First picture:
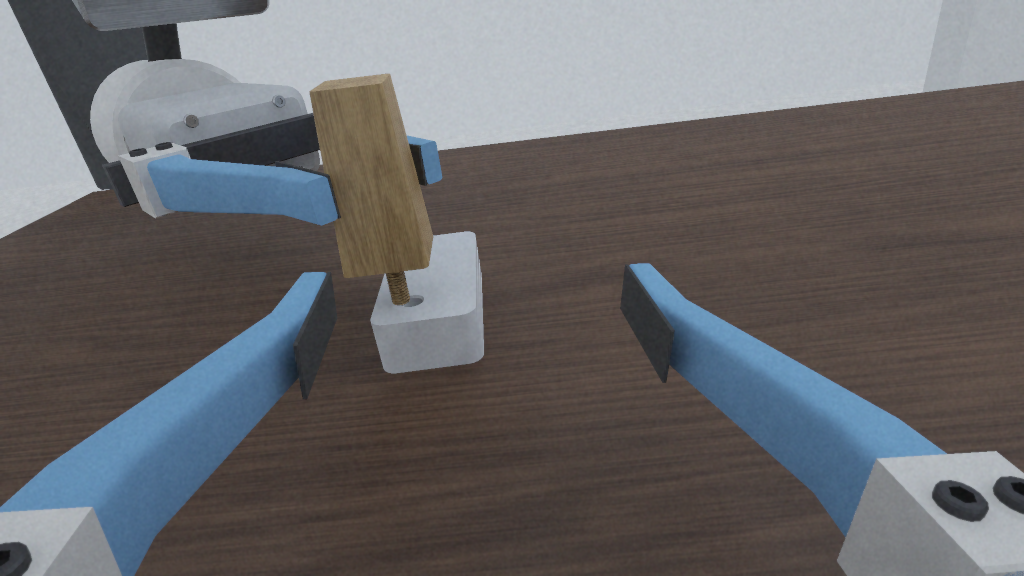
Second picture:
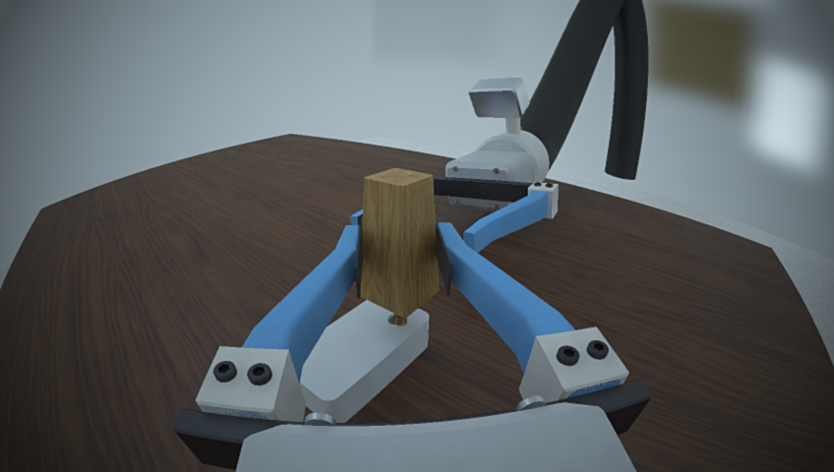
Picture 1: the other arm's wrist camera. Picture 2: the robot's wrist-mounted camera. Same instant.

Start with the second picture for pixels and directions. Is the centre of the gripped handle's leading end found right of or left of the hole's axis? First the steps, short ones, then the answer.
Tip at (400, 322), hole at (395, 319)
Gap along the axis ≈ 0.2 mm
Pushed straight in, it lands at (400, 322)
Its miss has a component of 5.2 px right
Scale that way ≈ 2.16 px/mm
Offset = 5.2 / 2.16 = 2.4 mm
Answer: right
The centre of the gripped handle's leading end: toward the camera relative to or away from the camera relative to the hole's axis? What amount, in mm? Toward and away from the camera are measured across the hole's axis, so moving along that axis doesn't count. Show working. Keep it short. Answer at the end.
The second picture: tip at (400, 322), hole at (395, 319)
The first picture: tip at (401, 301), hole at (412, 300)
Let g be the gap along the axis, d the offset away from the second picture's camera, and s the offset to the right in the second picture
s ≈ 2.4 mm
In the second picture it looks -1.6 mm out along the axis: 0.77 g + 0.64 d - 0.01 s = -1.6
In the first picture it looks 0.7 mm out along the axis: 0.89 g - 0.41 d - 0.22 s = 0.7
Solving: g = 0.2 mm, d = -2.7 mm
Answer: 2.7 mm toward
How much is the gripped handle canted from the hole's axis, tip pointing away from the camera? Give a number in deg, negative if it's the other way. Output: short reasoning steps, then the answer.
If it were straight, the gripped handle would be seen about 49° from end-on
It's seen about 50° from end-on
Its top leans 50 - 49 = 1° away from the camera, so its tip points toward the camera
Answer: -1
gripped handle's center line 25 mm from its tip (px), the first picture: (385, 230)
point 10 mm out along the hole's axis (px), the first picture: (405, 273)
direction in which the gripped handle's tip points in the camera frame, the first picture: [0.10, 0.87, 0.48]
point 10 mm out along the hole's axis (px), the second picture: (395, 302)
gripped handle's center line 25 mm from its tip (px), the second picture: (399, 276)
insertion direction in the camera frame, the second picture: [-0.01, 0.90, 0.44]
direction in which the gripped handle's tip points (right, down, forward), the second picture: [-0.01, 0.91, 0.42]
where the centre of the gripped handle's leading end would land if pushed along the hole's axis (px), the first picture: (401, 301)
